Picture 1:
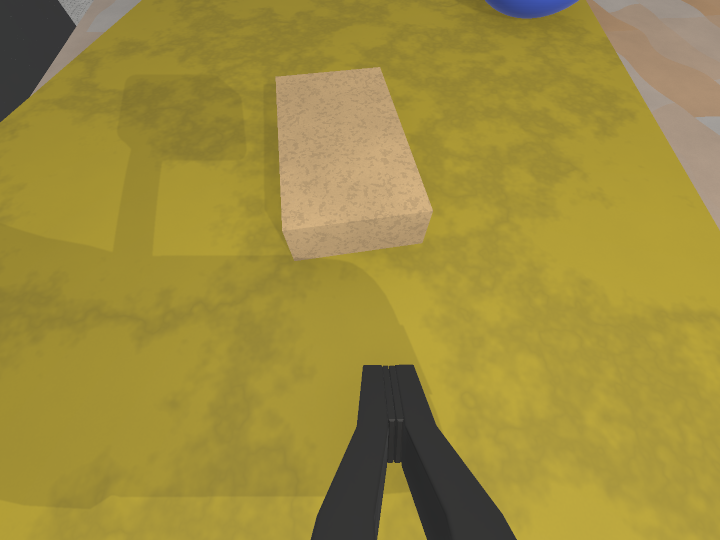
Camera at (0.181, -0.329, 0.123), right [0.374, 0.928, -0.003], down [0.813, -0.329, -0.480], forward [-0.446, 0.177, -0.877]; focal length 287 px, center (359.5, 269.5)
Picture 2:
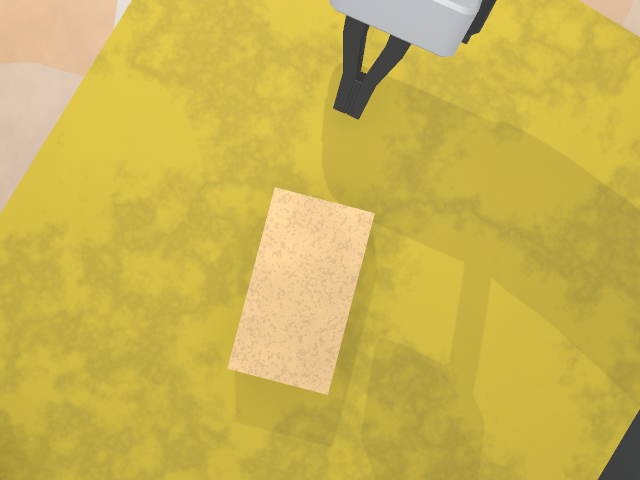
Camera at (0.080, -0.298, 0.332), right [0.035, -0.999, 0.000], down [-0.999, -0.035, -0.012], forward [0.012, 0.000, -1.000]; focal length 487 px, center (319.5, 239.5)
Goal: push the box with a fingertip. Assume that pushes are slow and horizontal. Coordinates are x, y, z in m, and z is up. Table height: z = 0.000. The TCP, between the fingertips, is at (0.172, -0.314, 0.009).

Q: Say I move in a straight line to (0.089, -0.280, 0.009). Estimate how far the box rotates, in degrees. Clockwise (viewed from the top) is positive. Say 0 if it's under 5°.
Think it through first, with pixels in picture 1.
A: The push goes from (387, 384) to (381, 201).
In picture 1, it goes mostly up.
The center of mass is at (342, 152). Projected to the push's height, it's at (342, 158).
The push's line passes right of the center of mass.
Pushing up, right of the center of mass, turns it counterclockwise.
Answer: -6

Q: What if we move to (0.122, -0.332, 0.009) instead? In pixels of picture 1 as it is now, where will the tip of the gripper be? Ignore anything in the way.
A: (303, 287)
